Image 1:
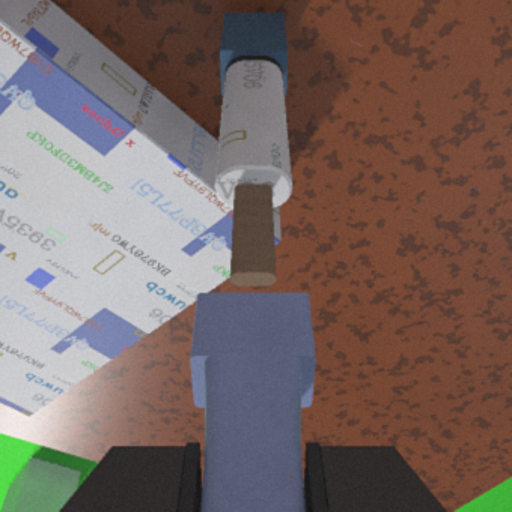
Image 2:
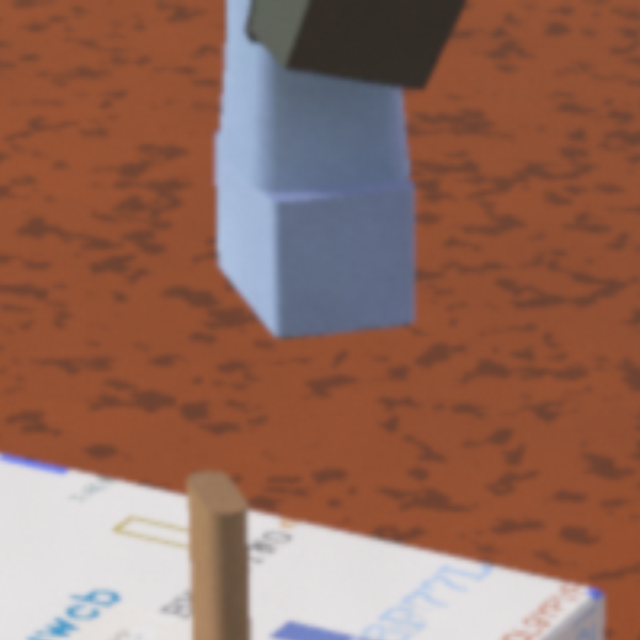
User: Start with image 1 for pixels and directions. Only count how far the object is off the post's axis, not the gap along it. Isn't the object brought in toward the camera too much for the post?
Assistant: Yes
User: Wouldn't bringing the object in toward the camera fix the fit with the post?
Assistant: No
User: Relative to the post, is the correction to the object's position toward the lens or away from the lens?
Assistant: Away from the lens
